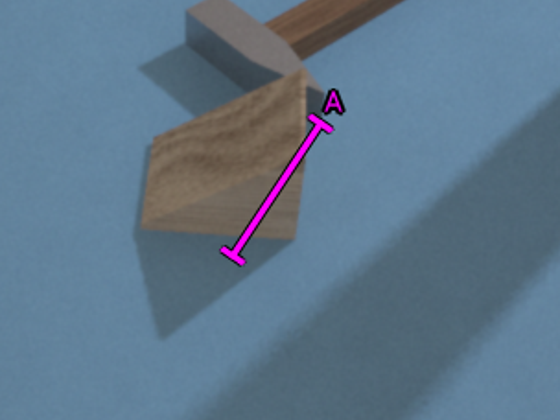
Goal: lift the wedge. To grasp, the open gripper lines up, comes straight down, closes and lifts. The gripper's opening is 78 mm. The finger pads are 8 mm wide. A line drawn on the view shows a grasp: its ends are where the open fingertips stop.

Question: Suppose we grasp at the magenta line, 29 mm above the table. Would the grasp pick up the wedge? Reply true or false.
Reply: false
